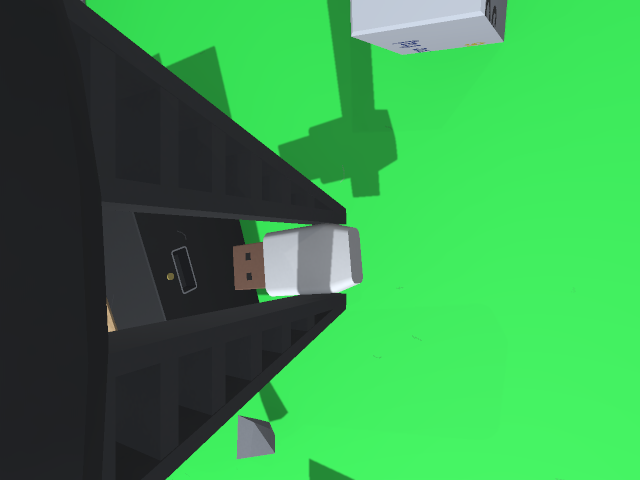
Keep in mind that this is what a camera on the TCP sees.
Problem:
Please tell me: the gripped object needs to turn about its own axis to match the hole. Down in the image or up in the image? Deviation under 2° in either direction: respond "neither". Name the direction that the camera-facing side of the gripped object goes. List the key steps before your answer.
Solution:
Across its tip, its midline runs from (237, 246) to (240, 289)
Matched to the hole, that would run from (232, 247) to (245, 288)
So it's rolled about 19° up in the image
=> Down
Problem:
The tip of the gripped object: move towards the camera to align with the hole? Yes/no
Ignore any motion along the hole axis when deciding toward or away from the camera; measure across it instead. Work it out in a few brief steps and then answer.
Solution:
Tip at (239, 268), hole at (184, 270)
Gap along the axis ≈ 16.2 mm
Pushed straight in, it lands at (198, 269)
Its miss has a component of 13.9 px away from the camera
Scale that way ≈ 2.75 px/mm
Offset = 13.9 / 2.75 = 5.1 mm
=> Yes
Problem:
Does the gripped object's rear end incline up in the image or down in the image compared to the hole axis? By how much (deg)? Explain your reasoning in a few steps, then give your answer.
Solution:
Tip at (239, 268)
30 mm back along its center line: (331, 257)
If it were straight, that would be at (333, 265)
The difference has a component of 7.9 px up in the image
At about 4.23 px/mm, that's 7.9 / 4.23 = 1.9 mm
Its rear end leans asin(1.9 / 30) = 4° that way, so its tip points down in the image
=> Up, 4°
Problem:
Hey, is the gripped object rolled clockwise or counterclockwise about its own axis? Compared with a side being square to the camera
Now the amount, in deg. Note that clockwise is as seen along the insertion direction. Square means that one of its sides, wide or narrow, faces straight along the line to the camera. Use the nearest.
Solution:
Clockwise, 4°
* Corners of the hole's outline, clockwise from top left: (172, 252), (185, 247), (196, 286), (183, 293)
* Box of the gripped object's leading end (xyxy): [232, 246, 246, 290]
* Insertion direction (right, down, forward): [-0.86, 0.05, 0.51]
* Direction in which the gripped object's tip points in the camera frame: [-0.84, 0.11, 0.53]
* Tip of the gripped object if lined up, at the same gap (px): (225, 269)
